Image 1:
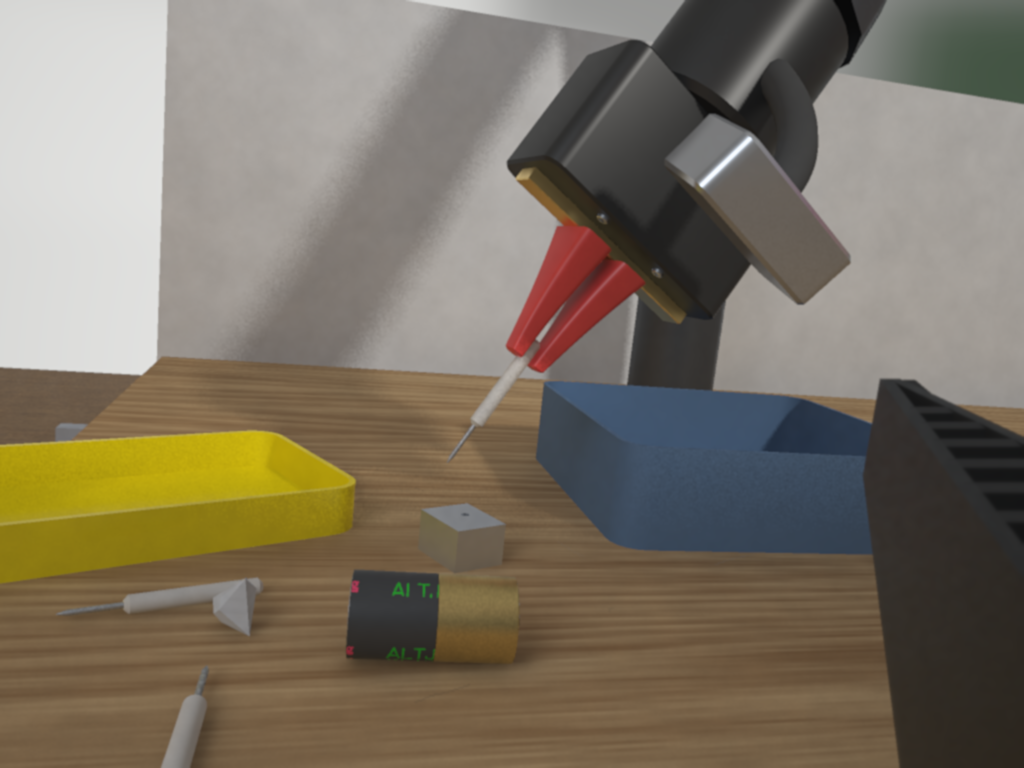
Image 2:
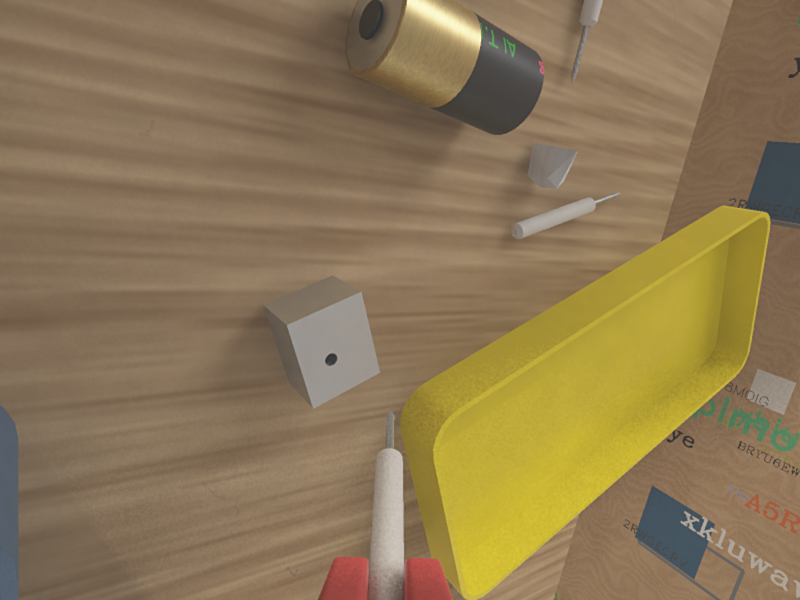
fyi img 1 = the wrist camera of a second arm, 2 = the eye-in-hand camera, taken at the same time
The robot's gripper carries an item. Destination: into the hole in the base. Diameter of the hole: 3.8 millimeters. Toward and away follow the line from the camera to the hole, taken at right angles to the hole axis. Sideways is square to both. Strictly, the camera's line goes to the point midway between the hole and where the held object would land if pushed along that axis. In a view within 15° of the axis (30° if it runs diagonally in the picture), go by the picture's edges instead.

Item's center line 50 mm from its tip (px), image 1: (518, 364)
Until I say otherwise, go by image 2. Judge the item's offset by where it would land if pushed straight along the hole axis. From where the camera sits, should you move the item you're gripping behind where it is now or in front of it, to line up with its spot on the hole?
In front
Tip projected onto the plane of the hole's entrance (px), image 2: (353, 378)
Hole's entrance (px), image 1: (465, 514)
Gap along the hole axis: 19.7 mm
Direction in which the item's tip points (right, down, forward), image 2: [-0.01, -0.36, 0.93]
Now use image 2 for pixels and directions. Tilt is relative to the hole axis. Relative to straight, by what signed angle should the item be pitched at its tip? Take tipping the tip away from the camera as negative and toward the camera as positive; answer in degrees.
+24°
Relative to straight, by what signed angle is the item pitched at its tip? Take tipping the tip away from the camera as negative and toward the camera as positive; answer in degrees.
-24°
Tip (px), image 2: (390, 409)
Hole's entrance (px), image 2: (331, 359)
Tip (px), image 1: (446, 462)
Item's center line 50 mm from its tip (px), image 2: (386, 569)
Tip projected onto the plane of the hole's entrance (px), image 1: (442, 508)
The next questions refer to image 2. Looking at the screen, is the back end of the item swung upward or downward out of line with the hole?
downward
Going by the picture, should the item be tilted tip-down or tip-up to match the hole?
tip-down
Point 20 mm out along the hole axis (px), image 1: (470, 467)
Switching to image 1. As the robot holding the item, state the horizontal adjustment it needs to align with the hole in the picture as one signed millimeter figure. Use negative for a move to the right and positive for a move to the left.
-9.5 mm
